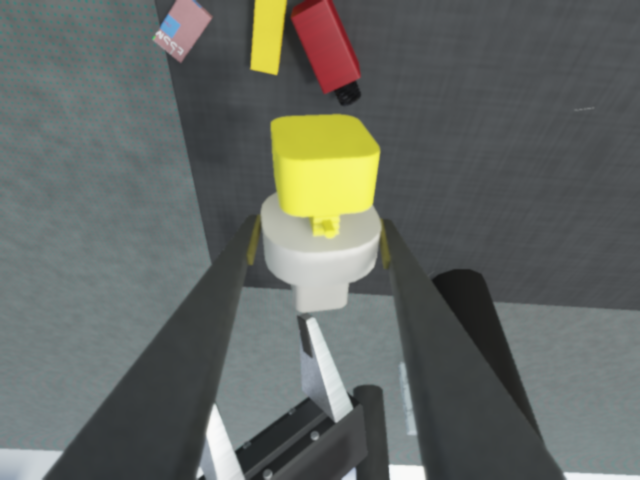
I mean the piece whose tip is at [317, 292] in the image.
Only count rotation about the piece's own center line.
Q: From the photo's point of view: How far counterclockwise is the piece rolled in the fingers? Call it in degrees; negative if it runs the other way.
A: 11
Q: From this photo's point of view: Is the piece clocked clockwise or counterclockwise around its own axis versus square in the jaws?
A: Counterclockwise
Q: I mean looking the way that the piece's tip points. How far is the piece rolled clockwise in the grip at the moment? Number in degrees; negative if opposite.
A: -11
